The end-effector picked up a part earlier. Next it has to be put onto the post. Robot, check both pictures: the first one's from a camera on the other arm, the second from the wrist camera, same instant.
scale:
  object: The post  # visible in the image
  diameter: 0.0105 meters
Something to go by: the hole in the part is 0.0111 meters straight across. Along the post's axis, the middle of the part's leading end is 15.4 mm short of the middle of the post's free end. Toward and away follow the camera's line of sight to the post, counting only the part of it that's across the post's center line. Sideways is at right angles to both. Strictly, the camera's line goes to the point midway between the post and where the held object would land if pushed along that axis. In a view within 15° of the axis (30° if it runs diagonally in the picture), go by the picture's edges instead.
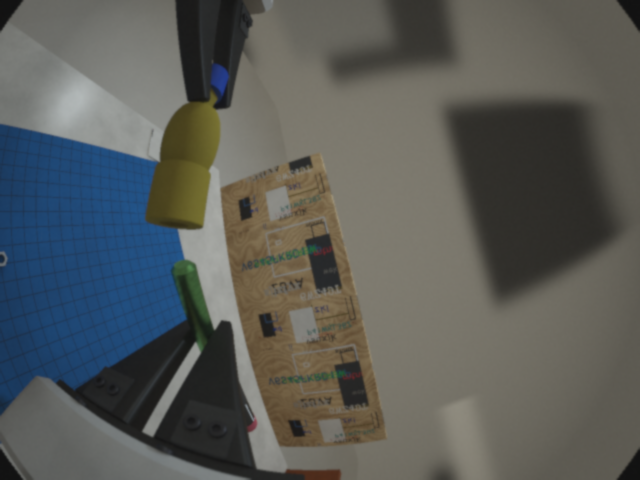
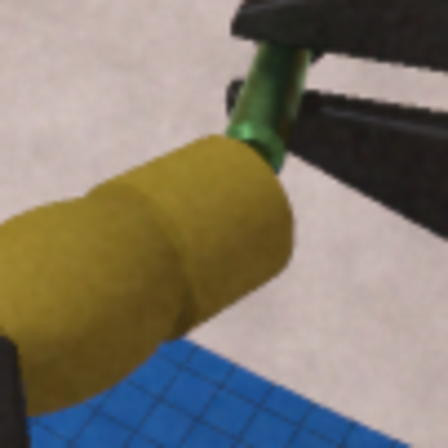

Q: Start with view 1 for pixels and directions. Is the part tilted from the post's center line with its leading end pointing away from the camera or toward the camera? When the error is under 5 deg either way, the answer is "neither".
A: toward
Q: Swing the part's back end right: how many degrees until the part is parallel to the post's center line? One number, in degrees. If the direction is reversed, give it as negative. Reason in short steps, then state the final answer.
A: Leading end at [173, 224]
50 mm back along its center line: [201, 106]
If it were straight, that would be at [164, 79]
The difference has a component of 42.1 px right
At about 2.6 px/mm, that's 42.1 / 2.6 = 16.2 mm
Its back end leans asin(16.2 / 50) = 19° that way, so its leading end points left
Final answer: -19
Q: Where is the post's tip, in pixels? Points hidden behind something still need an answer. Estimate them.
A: [182, 263]
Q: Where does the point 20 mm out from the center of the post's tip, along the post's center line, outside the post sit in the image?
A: [171, 212]
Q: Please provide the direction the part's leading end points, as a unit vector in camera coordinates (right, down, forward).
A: [-0.04, 0.99, -0.14]
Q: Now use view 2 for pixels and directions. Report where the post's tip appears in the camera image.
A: [250, 159]
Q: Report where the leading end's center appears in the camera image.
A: [233, 209]
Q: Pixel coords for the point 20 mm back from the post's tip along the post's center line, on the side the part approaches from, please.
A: [229, 226]
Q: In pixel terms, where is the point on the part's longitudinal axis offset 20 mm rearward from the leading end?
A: [132, 264]
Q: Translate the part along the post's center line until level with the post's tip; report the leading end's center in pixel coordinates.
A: [250, 159]
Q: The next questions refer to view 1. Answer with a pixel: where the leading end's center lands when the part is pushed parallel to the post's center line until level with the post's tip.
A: [182, 263]
